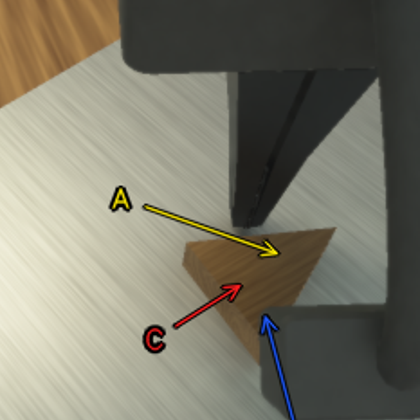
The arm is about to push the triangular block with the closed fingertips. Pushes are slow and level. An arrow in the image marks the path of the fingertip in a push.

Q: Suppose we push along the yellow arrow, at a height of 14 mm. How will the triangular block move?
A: It slides, and turns clockwise by about 5° (seen from above).

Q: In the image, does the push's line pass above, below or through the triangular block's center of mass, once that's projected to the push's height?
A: Above it

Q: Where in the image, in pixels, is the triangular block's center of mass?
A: (259, 280)
